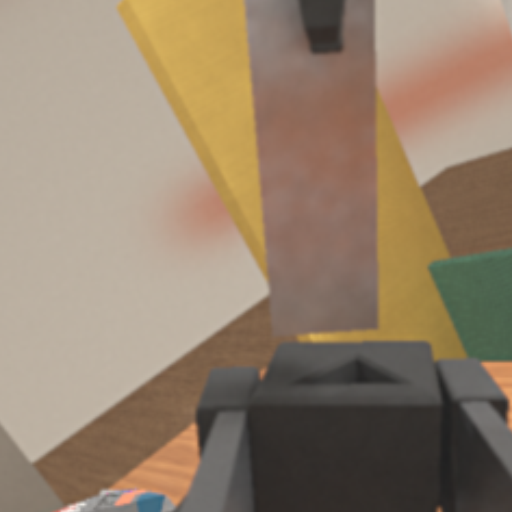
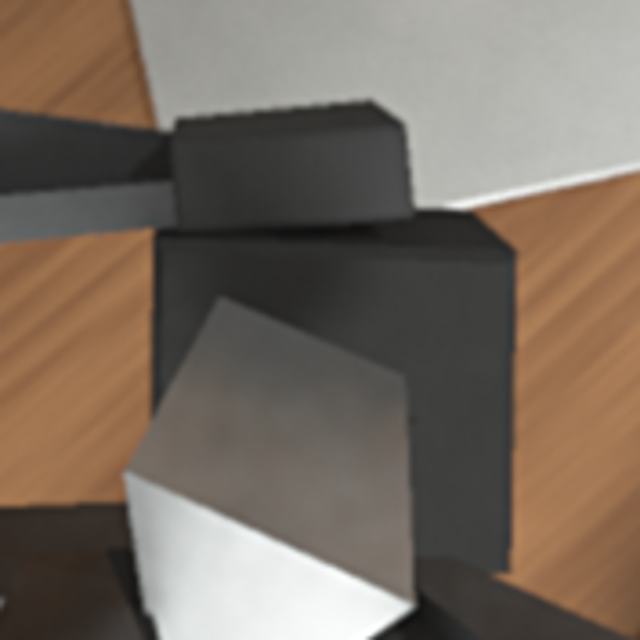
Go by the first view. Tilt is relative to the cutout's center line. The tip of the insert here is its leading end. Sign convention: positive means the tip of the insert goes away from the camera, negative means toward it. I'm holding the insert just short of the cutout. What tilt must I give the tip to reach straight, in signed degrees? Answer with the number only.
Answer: -6
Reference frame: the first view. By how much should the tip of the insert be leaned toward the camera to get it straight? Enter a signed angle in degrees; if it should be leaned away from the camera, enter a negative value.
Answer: 6°
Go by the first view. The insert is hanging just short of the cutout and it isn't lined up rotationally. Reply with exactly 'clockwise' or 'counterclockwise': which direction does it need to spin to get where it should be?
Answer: clockwise
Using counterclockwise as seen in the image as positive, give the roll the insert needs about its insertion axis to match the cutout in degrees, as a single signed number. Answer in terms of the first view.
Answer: -10
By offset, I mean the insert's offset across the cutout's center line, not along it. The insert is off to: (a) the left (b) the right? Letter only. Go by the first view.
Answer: a
